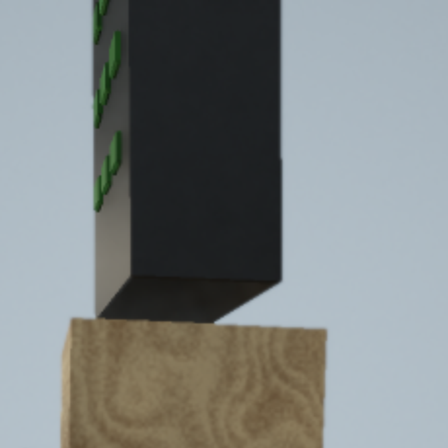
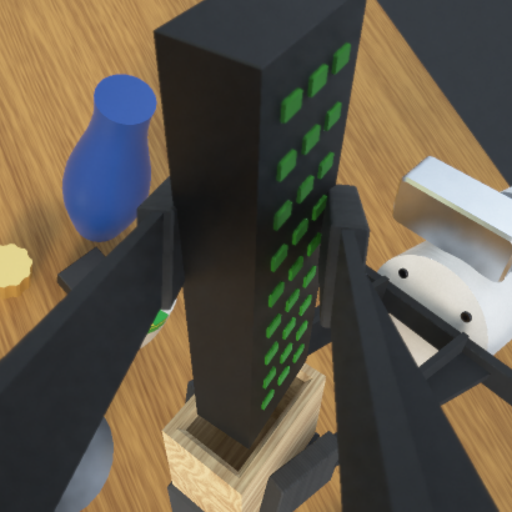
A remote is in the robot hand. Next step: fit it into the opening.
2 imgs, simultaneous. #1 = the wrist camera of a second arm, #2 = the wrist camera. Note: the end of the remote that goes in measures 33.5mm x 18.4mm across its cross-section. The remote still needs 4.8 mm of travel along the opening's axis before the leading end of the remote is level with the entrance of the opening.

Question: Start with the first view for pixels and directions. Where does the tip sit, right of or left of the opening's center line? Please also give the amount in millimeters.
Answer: Right, 0.5 mm
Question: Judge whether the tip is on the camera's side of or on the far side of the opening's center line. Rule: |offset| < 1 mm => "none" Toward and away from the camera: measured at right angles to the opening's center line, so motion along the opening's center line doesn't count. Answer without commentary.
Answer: Camera's side
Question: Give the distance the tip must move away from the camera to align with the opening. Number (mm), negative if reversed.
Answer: +3.2
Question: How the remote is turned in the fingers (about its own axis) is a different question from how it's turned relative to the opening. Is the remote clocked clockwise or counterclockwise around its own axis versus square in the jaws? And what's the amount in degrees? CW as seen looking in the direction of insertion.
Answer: Clockwise, 26 degrees
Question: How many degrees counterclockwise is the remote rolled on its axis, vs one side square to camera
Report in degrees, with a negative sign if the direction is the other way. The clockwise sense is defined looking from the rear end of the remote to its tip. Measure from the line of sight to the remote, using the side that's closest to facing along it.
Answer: +13
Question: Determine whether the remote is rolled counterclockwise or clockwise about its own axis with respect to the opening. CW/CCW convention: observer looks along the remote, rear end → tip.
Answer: Counterclockwise
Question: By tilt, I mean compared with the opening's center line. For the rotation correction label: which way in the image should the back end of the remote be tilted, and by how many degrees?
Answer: Right, 2°
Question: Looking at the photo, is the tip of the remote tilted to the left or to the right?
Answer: To the right.
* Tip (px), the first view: (177, 305)
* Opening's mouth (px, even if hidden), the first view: (172, 343)
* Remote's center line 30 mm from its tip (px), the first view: (175, 82)
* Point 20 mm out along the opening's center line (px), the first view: (176, 198)
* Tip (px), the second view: (253, 386)
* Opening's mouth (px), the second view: (247, 402)
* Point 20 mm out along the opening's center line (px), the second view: (248, 367)
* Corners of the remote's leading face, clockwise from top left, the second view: (258, 332), (306, 360), (248, 449), (197, 414)
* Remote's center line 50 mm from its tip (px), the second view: (257, 289)
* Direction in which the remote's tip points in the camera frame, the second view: [-0.01, 0.72, 0.69]
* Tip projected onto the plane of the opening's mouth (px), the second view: (253, 394)
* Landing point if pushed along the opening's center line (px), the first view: (176, 340)
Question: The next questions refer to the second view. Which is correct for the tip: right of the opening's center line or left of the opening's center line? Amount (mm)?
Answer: Right, 1.9 mm
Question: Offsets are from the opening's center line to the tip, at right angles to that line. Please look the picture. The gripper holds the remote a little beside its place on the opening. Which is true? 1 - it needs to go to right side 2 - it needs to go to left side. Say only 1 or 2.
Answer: 2
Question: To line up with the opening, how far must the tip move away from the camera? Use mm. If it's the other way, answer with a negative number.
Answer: -2.7
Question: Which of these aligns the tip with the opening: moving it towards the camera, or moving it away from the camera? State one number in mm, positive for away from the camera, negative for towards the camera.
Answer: -2.7
